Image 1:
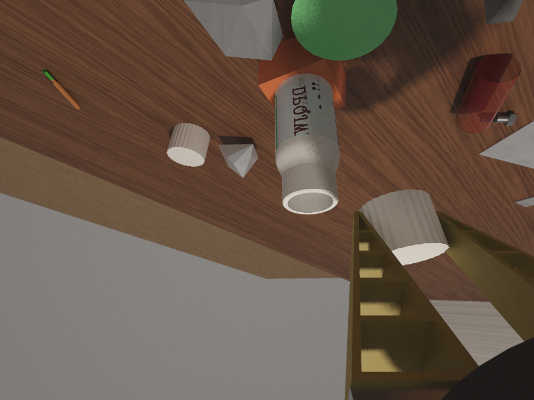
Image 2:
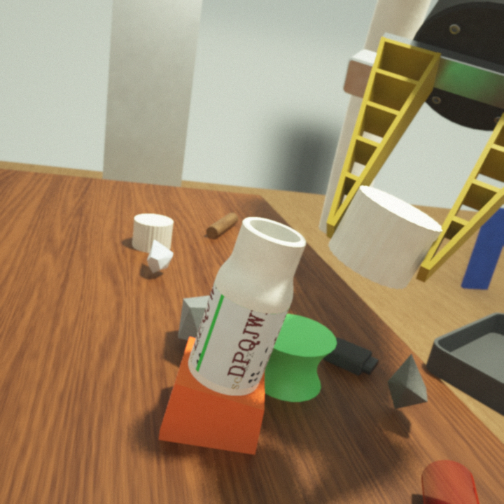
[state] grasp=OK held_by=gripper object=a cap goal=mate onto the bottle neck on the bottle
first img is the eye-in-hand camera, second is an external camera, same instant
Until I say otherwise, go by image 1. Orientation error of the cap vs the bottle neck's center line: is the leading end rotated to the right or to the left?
Left

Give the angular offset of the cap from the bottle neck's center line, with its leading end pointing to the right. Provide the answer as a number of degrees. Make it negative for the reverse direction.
-6

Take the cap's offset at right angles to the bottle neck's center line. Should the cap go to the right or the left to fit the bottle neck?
It should go to the left.

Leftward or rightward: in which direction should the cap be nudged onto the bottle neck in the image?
Leftward
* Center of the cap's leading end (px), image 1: (392, 206)
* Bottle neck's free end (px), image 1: (310, 203)
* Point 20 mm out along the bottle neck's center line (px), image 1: (312, 237)
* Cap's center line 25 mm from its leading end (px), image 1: (406, 250)
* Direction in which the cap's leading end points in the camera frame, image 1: [-0.11, -0.88, 0.45]
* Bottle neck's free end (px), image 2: (275, 230)
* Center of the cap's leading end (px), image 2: (367, 263)
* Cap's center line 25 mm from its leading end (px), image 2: (397, 213)
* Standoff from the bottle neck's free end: 3.6 mm
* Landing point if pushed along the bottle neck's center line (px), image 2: (363, 271)
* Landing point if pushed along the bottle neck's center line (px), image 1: (391, 200)
